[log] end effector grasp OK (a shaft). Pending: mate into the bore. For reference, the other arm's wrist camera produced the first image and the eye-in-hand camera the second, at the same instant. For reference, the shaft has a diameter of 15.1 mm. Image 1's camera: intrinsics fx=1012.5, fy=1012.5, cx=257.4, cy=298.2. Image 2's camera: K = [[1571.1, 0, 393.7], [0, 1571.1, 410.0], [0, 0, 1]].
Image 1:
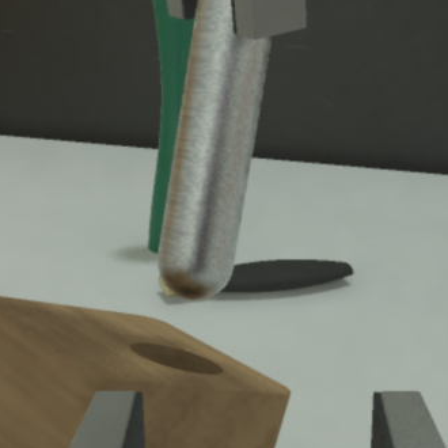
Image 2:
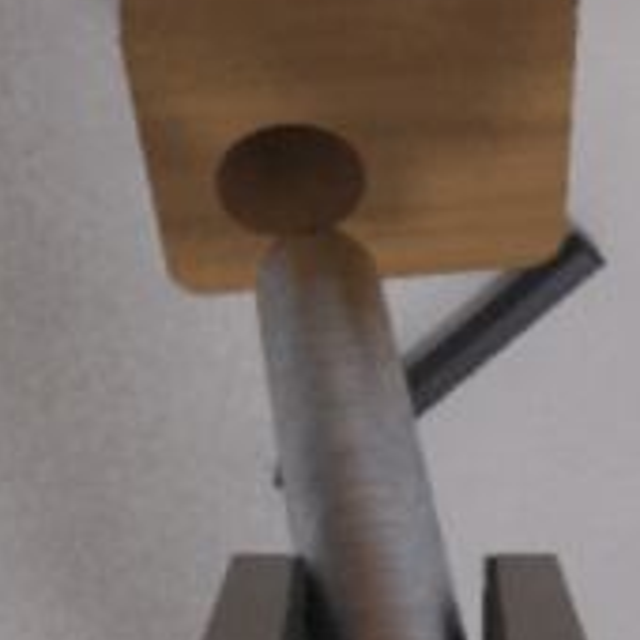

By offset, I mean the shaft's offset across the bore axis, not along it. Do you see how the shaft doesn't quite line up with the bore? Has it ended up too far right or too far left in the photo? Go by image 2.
It's ended up too far right.

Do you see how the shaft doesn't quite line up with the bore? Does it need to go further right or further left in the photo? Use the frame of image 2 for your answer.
It needs to go further left.

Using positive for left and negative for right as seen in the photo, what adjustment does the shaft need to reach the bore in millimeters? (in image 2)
+1.8 mm

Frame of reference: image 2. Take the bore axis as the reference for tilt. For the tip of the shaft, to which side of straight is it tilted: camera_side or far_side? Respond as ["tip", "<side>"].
["tip", "far_side"]

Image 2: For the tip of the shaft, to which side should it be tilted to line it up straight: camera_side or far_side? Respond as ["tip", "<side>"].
["tip", "camera_side"]

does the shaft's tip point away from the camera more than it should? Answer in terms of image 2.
yes

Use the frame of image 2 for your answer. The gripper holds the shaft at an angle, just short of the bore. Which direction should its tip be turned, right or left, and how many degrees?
Right, 4 degrees

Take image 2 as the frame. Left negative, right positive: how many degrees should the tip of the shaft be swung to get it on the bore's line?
4°
